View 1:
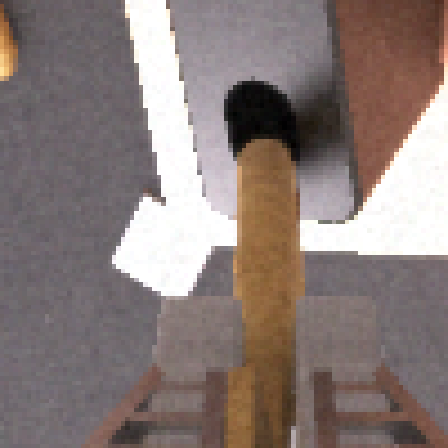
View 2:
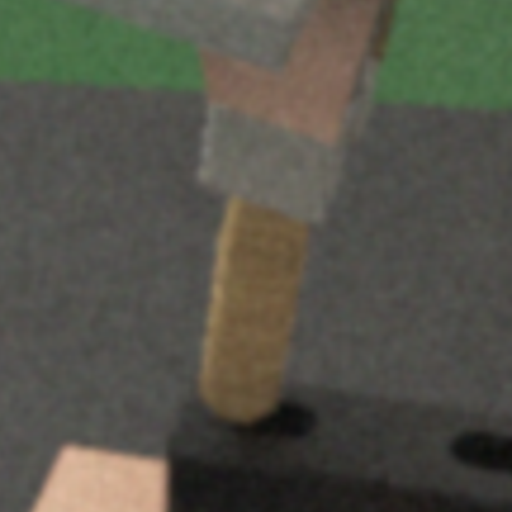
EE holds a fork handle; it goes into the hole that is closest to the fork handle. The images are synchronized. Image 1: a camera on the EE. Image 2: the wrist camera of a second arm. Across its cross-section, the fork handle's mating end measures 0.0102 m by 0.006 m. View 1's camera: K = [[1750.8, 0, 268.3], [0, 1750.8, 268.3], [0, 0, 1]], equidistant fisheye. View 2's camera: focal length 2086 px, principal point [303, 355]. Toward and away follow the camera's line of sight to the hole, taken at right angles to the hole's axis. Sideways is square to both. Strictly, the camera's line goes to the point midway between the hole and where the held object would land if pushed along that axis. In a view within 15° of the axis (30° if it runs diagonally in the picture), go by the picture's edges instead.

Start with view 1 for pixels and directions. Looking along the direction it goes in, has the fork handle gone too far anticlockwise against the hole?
Yes
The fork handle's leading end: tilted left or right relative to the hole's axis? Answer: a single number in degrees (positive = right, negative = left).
-11
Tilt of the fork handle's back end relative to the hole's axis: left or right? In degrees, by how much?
Right, 11°
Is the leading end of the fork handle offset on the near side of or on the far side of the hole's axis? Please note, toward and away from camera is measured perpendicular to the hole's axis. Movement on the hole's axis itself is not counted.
Far side
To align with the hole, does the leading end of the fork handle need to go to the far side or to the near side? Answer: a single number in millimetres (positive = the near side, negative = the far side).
2.9
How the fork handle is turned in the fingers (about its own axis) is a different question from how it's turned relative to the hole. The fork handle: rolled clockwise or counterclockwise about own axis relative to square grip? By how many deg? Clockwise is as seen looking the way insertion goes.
Counterclockwise, 13°
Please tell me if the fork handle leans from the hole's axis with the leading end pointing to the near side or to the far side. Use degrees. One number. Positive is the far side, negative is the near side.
20
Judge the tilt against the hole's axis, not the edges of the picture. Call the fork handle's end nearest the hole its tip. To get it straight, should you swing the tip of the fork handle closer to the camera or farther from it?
closer
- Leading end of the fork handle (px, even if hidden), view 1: [269, 168]
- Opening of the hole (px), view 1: [261, 131]
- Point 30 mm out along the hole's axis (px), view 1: [157, 259]
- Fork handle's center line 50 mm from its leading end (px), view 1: [269, 354]
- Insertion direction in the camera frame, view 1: [0.35, -0.50, 0.79]
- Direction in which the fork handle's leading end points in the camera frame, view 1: [0.00, -0.38, 0.92]
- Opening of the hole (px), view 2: [270, 416]
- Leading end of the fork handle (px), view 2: [236, 408]
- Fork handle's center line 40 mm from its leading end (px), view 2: [267, 223]
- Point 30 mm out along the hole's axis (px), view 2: [285, 219]
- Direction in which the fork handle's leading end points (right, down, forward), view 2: [-0.11, 0.56, 0.82]
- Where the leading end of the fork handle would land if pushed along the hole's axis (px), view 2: [236, 413]
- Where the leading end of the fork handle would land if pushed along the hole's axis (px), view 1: [272, 165]
